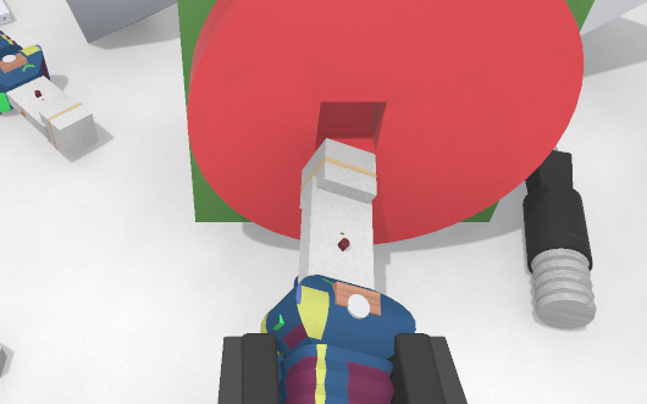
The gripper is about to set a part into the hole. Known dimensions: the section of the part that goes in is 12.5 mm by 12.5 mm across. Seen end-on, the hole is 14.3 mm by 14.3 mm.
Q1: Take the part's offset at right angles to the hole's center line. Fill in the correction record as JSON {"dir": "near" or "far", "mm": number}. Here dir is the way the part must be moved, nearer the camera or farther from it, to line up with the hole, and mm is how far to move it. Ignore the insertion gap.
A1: {"dir": "near", "mm": 8}
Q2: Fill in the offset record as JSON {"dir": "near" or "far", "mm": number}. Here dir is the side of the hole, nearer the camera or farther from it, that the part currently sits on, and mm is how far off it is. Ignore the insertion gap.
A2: {"dir": "far", "mm": 8}
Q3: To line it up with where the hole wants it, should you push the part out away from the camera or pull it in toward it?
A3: Pull in
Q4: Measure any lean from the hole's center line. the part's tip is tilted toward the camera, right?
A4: yes
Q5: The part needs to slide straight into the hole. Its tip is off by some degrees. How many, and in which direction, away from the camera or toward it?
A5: 6 degrees, toward the camera.
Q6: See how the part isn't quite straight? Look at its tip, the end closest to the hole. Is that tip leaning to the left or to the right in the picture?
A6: Right
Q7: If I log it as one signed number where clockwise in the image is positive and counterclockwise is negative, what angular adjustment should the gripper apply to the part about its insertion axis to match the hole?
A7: -20°
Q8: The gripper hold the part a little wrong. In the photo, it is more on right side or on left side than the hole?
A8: Left side
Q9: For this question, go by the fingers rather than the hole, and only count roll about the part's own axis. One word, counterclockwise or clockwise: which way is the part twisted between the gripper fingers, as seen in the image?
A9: clockwise
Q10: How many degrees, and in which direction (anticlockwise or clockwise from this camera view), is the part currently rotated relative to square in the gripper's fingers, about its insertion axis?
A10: 20°, clockwise
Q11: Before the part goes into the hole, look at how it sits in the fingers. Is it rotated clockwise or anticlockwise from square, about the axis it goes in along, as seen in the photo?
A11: It's rotated clockwise from square.
